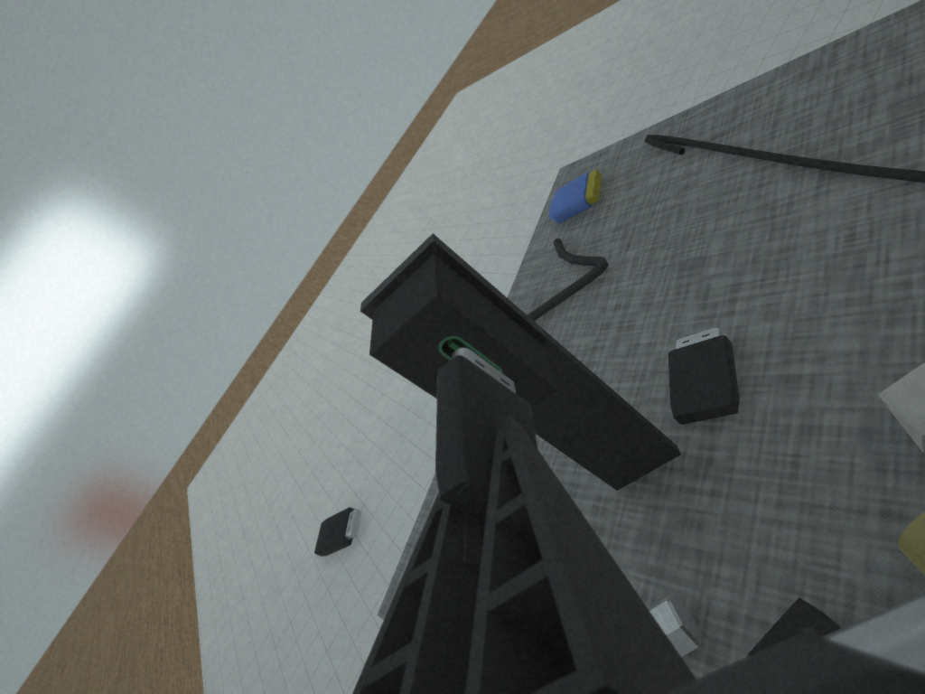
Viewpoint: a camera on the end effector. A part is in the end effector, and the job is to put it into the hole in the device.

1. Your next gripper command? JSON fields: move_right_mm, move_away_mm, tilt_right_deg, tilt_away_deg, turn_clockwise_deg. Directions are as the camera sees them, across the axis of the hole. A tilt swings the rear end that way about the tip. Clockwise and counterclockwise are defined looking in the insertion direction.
{"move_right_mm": -2.9, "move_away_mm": 5.7, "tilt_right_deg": 4, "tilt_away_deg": -1, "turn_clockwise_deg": 1}
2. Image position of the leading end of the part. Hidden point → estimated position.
(484,371)
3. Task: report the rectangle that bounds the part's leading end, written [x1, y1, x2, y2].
[452, 347, 514, 392]
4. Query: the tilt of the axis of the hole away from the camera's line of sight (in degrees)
41 degrees
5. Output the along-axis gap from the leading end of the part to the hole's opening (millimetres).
11.2 mm
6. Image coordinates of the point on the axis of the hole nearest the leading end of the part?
(475,388)
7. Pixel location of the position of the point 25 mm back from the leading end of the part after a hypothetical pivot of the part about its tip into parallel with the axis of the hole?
(497,446)
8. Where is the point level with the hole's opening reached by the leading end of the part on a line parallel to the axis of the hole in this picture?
(479,344)
